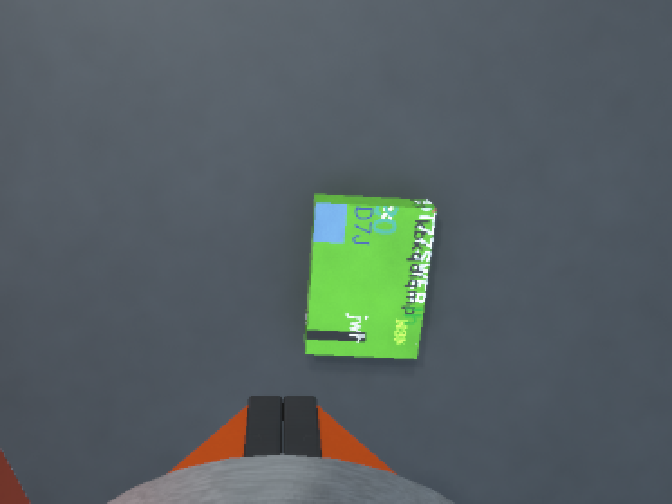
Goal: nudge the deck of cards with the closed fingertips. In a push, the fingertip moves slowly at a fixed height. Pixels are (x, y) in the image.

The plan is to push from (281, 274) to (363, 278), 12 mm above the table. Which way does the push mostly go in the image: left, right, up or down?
right

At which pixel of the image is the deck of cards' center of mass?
(366, 277)

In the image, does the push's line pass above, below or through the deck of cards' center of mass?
Through it

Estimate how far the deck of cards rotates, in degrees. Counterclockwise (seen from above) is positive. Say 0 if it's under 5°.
0
